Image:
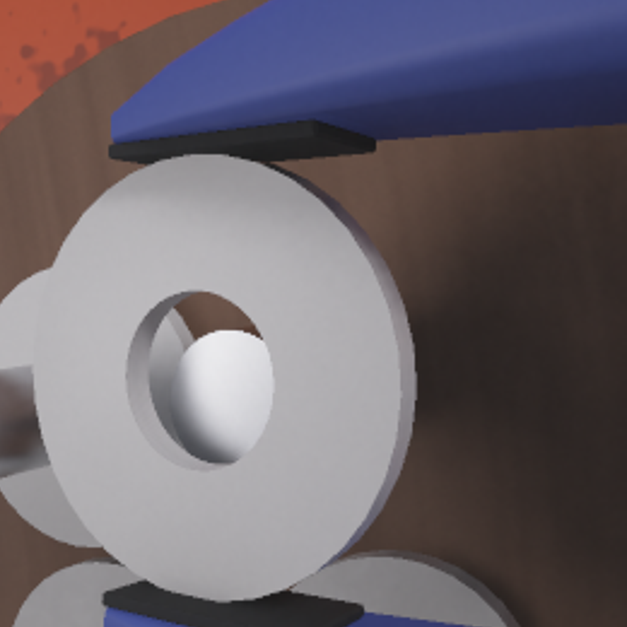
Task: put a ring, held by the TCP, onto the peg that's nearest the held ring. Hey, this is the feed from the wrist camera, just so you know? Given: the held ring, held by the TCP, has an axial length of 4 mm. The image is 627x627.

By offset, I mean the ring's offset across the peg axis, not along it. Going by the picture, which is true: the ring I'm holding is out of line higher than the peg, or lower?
higher

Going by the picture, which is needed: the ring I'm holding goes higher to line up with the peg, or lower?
lower

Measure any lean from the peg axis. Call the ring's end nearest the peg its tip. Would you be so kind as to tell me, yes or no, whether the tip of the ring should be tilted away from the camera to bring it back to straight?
Yes

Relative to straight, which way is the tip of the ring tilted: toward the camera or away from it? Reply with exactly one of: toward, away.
toward
